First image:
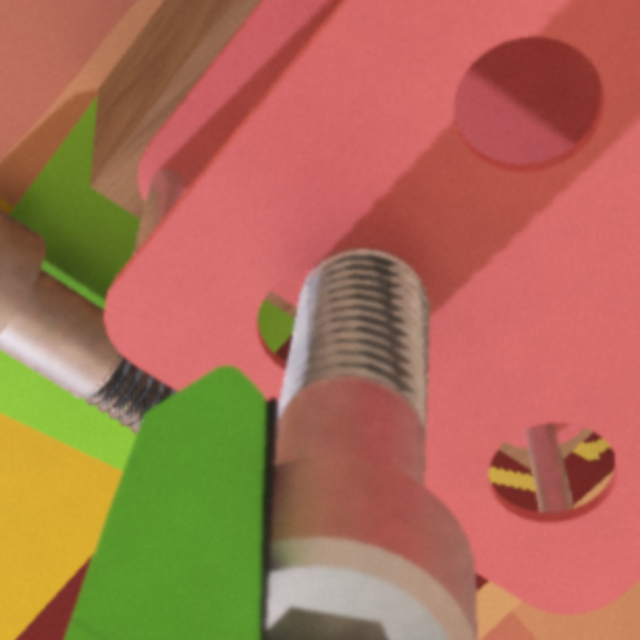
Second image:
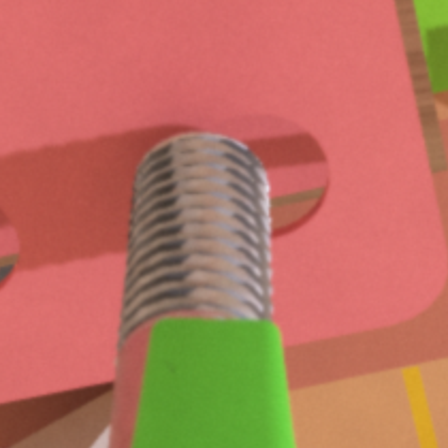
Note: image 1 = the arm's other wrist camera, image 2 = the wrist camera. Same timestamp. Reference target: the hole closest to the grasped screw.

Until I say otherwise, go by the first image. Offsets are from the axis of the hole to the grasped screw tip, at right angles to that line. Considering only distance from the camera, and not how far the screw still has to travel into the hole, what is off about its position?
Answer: It is too close to the camera
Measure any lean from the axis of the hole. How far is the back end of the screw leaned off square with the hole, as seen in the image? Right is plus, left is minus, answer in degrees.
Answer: -4°
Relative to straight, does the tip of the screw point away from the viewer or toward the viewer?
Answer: away
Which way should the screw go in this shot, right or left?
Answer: It should go left.
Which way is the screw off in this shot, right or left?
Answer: It's off to the right.
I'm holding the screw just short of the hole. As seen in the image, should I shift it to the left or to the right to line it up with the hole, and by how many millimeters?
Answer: To the left, 5 mm
